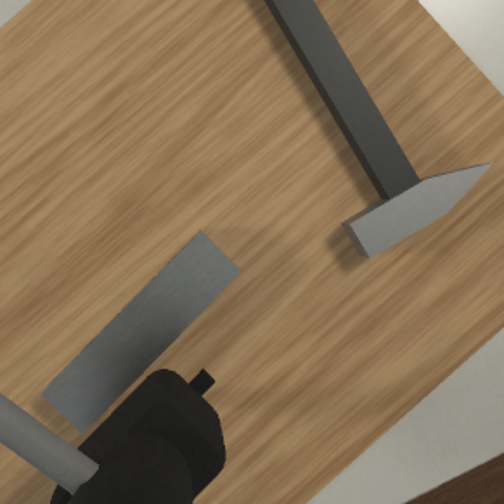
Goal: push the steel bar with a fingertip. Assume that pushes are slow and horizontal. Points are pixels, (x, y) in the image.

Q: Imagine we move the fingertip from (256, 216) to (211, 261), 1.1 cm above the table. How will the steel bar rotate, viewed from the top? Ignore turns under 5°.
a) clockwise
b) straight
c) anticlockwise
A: b
